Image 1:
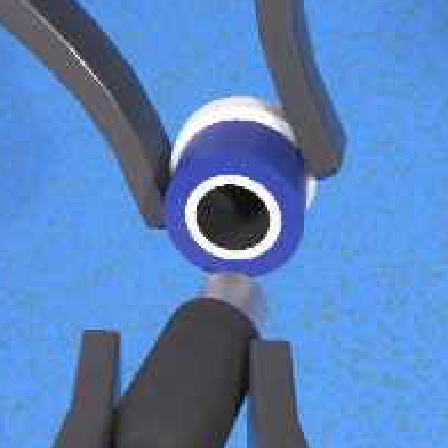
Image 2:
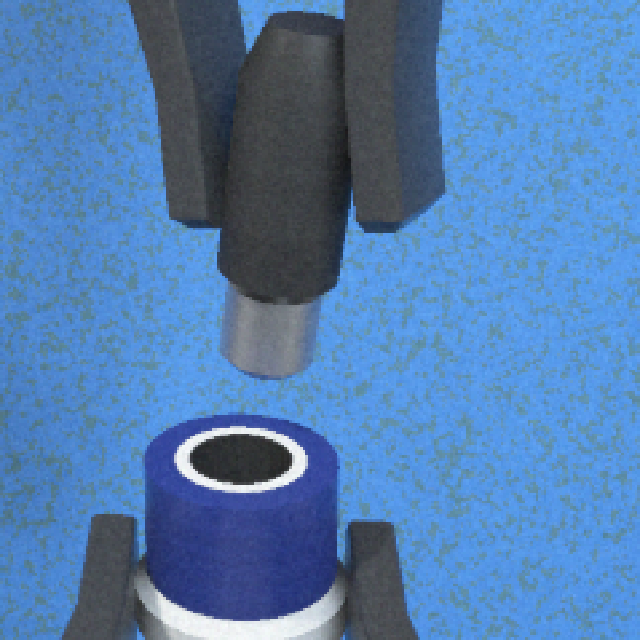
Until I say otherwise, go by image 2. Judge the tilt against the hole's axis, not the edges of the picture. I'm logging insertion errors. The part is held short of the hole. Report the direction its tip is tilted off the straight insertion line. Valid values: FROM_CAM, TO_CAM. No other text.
FROM_CAM
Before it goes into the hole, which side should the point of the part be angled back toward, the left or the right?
It should be angled back toward the right.
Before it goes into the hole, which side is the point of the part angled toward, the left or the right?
It's angled toward the left.
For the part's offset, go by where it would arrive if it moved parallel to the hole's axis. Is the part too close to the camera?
No.
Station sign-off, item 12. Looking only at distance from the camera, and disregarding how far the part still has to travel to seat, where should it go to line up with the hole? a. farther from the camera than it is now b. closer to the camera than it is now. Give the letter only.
b
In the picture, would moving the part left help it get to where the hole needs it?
Yes
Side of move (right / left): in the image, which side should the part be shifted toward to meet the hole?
Left
